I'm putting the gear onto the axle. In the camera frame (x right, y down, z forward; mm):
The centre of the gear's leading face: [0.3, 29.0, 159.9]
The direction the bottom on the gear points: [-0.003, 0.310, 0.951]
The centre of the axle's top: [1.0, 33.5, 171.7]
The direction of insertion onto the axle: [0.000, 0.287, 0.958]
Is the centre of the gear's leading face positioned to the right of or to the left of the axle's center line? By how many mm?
0.7 mm left

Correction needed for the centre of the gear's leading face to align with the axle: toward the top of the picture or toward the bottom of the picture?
Down

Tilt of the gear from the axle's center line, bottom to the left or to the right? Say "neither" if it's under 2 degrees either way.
neither

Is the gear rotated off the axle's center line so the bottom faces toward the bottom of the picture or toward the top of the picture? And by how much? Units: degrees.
1 degree down
